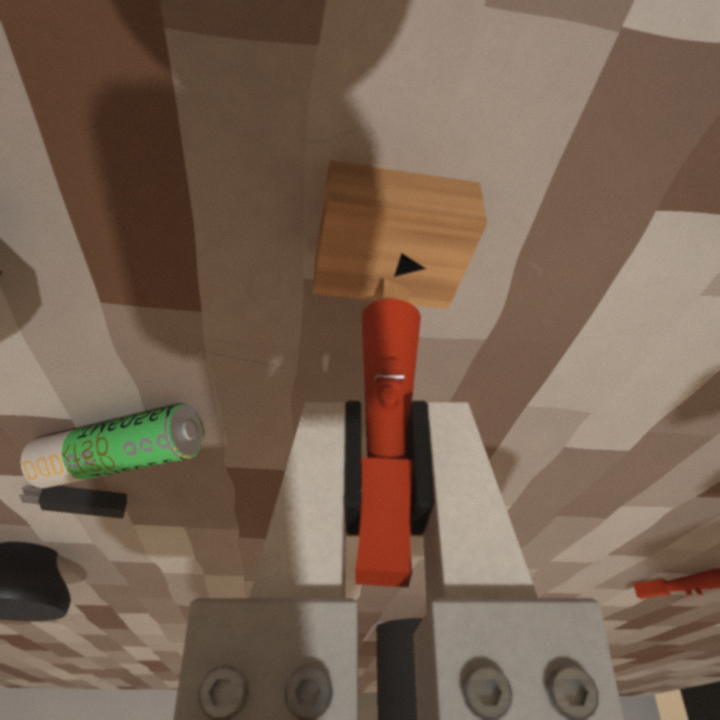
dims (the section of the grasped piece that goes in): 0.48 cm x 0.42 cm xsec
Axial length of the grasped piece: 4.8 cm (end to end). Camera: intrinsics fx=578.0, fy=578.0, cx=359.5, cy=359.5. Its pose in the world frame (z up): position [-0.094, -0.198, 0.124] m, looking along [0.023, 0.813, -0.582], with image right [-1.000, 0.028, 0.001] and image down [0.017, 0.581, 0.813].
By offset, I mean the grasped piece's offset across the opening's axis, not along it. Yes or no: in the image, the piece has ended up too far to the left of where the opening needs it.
Yes

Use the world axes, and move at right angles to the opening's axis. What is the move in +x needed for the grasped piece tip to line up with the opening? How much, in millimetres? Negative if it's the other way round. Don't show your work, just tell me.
-2.6

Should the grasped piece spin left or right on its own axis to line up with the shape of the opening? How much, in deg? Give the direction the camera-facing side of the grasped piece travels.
Right, 10 degrees

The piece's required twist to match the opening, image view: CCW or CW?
CW

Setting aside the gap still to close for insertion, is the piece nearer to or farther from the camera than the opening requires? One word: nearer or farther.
farther

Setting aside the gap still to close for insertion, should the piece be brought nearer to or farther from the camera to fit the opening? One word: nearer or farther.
nearer

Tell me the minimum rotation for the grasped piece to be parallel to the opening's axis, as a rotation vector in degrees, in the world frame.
[0, -3, 0]

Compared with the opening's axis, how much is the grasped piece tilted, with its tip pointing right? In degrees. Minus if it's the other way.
+3

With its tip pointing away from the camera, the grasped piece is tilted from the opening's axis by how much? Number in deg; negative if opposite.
0

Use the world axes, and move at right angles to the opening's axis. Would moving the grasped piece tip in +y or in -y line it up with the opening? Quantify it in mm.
-y, 2.7 mm
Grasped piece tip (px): [392, 287]
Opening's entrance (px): [407, 266]
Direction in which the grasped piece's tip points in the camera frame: [0.06, -0.81, 0.58]
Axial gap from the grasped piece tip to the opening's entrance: 2.3 mm
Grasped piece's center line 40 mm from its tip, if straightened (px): [402, 515]
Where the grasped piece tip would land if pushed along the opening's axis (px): [391, 278]
